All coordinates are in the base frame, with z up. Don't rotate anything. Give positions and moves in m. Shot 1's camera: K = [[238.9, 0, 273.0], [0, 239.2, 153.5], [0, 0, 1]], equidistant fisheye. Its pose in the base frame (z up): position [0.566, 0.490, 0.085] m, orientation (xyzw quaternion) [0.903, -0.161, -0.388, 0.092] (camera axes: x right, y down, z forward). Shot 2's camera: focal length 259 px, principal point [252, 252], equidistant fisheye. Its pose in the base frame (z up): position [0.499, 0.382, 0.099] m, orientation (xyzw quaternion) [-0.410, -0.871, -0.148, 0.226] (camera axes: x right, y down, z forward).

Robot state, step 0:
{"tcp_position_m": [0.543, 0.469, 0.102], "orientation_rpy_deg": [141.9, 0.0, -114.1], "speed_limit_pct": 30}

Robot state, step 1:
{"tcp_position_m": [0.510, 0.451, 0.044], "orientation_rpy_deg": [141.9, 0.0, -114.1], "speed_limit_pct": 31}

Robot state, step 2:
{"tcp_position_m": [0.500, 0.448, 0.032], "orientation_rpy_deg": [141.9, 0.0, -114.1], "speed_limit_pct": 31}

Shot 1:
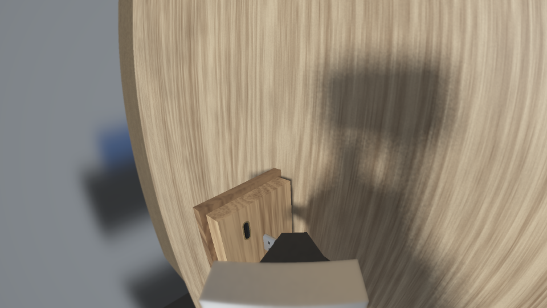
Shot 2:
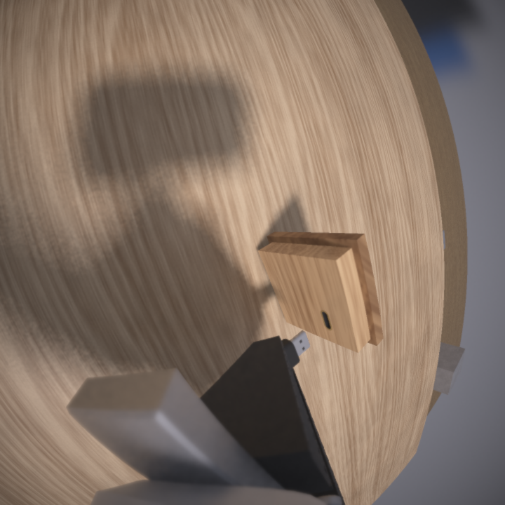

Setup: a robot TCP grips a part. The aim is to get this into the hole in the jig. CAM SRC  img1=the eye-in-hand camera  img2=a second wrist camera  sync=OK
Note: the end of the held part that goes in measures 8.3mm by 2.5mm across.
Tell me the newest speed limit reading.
31%
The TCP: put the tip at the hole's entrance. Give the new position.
[0.490, 0.453, 0.032]
